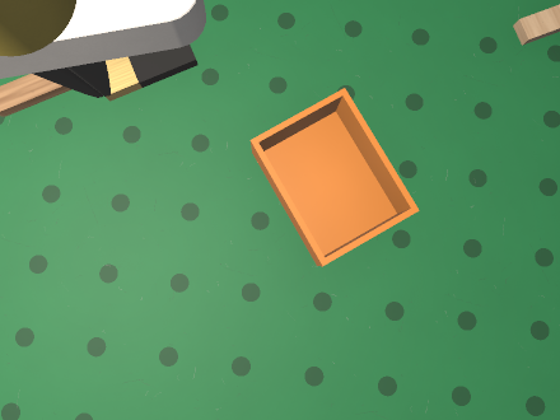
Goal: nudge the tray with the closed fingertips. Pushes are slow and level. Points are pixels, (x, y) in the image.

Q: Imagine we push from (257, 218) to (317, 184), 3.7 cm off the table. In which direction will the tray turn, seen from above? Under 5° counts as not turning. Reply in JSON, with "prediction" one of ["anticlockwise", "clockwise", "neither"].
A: {"prediction": "neither"}
